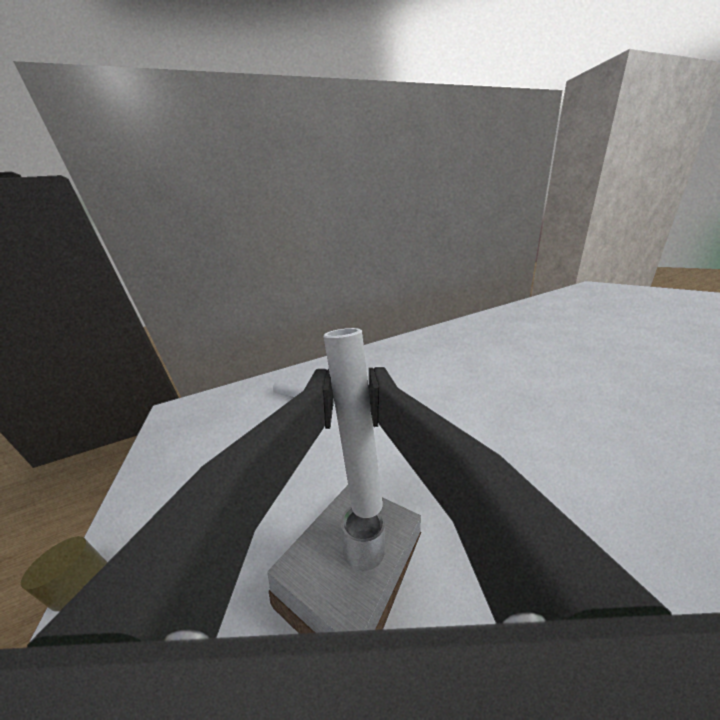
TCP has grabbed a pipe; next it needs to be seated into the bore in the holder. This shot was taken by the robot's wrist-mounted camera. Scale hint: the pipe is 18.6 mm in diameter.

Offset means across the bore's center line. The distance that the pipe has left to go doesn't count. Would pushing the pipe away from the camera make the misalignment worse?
Yes
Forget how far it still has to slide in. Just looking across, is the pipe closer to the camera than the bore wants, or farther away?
farther away
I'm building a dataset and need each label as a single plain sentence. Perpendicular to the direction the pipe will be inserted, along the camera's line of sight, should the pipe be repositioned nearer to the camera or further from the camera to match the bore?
It should be repositioned nearer to the camera.
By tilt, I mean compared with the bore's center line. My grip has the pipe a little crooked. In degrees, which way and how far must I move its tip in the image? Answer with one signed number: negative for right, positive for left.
5.9°
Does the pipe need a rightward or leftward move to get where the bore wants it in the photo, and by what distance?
Leftward, 3 mm
